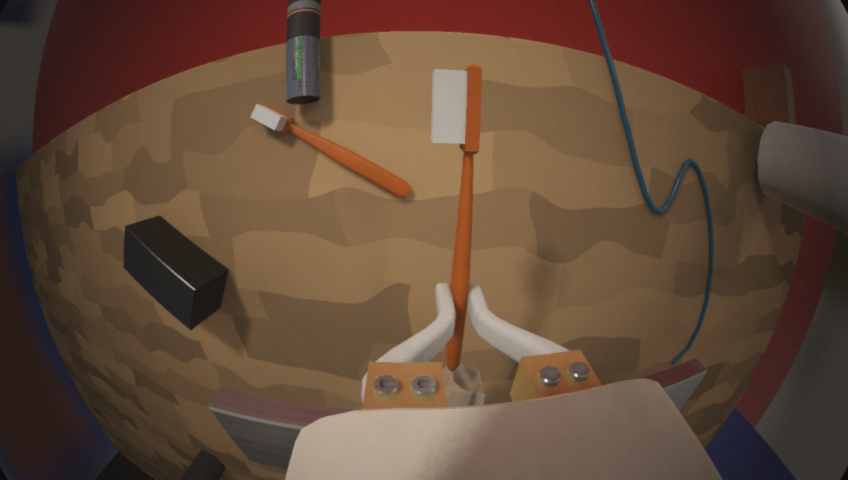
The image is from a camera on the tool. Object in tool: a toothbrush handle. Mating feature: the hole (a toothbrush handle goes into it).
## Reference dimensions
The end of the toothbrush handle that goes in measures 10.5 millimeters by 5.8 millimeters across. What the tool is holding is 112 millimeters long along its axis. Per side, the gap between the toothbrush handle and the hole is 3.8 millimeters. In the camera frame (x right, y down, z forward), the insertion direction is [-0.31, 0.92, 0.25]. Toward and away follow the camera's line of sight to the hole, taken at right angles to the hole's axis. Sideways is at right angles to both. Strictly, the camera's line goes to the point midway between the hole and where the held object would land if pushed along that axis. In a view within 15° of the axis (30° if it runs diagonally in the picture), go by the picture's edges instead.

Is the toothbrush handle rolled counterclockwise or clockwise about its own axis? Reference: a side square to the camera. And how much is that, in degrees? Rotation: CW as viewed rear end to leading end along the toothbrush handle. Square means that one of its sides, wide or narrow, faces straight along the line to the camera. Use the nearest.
Counterclockwise, 11°

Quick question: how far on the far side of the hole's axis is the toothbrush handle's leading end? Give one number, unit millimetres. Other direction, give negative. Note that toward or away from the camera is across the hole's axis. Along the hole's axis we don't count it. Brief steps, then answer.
Leading end at (451, 365), hole at (466, 377)
Gap along the axis ≈ 10.3 mm
Pushed straight in, it lands at (443, 382)
Its miss has a component of 14.1 px towards the camera
Scale that way ≈ 1.3 px/mm
Offset = 14.1 / 1.3 = 10.8 mm
Answer: -10.8

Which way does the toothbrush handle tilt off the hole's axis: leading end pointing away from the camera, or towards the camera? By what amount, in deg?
Away, 13°
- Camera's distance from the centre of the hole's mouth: 14.6 cm
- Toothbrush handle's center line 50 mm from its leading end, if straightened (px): (499, 260)
